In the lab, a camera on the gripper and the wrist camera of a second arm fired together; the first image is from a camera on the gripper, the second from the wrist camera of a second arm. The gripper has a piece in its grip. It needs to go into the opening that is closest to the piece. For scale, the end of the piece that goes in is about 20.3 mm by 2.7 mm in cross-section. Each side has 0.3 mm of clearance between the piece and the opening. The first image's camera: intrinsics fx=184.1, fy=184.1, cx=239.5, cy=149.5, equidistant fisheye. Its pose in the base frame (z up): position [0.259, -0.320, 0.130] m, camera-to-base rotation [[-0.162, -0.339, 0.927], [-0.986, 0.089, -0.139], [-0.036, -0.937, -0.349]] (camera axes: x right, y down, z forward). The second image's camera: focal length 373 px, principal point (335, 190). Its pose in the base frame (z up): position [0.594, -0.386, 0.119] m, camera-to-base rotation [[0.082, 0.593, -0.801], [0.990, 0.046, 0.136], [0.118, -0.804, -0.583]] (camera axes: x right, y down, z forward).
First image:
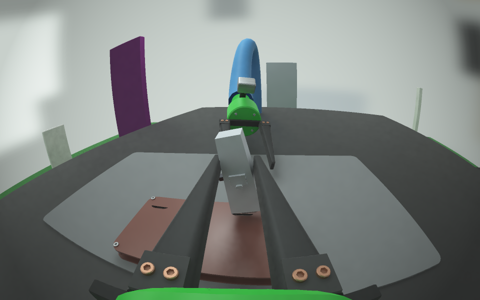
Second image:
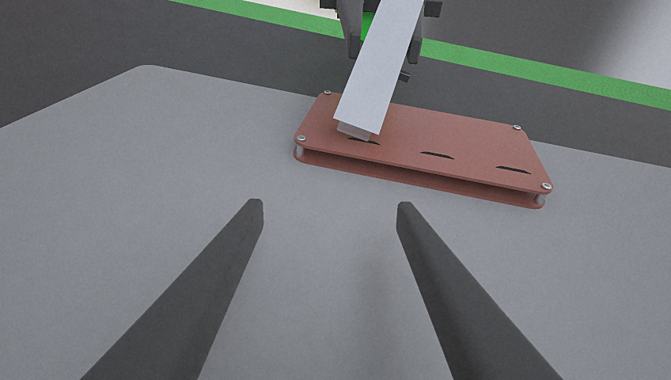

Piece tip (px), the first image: (249, 212)
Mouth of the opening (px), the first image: (242, 214)
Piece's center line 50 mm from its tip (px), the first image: (237, 167)
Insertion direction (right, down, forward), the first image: [0.04, 0.94, 0.35]
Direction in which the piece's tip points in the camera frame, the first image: [0.22, 0.89, 0.39]
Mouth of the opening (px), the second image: (363, 140)
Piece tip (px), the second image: (352, 135)
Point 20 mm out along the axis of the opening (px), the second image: (369, 110)
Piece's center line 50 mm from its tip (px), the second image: (382, 53)
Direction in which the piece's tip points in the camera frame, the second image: [-0.30, 0.79, 0.53]
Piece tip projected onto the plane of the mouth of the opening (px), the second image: (351, 139)
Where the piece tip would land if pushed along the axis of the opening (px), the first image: (249, 214)
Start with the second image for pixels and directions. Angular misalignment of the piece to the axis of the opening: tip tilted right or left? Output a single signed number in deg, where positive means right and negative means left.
-10
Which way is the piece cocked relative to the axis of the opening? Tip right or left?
Left
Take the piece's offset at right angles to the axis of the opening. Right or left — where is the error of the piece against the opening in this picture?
Left
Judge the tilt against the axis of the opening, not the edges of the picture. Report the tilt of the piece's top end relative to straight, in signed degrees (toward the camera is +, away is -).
-4°
